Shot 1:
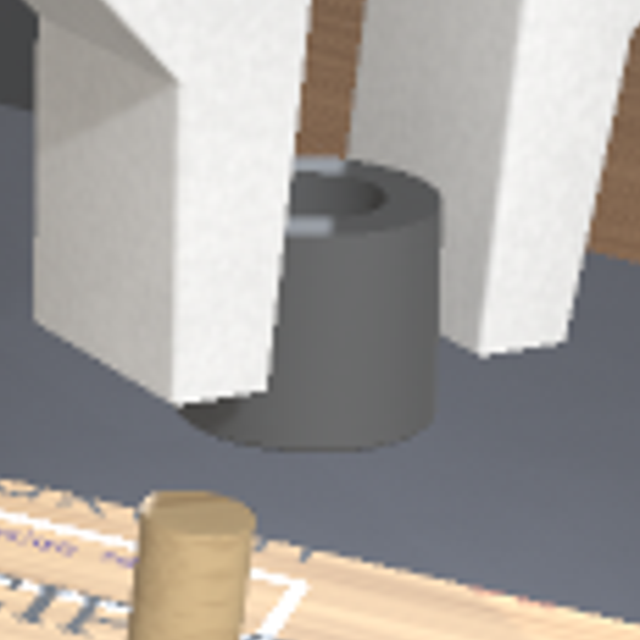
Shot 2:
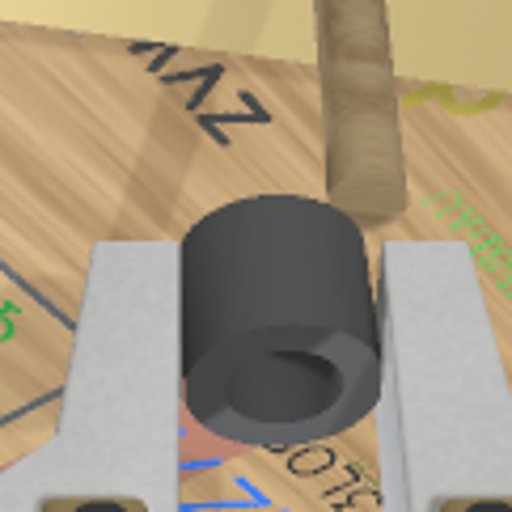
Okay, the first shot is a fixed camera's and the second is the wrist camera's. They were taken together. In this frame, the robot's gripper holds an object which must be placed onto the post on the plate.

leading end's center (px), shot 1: (302, 408)
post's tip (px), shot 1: (198, 512)
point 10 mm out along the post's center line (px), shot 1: (216, 353)
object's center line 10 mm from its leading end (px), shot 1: (306, 247)
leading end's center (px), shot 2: (270, 256)
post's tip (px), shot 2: (367, 202)
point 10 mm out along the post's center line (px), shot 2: (375, 289)
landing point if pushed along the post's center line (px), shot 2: (268, 214)
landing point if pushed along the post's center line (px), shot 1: (293, 484)
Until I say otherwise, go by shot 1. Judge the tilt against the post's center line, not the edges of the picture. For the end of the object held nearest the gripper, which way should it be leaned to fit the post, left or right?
right
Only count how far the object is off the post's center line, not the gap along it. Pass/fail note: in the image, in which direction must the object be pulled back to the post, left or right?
Left
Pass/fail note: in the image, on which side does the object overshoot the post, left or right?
Right
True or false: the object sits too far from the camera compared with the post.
True
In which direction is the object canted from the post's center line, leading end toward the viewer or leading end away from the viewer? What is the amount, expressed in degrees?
toward, 1°
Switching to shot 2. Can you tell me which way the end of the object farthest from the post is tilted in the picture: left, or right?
Right
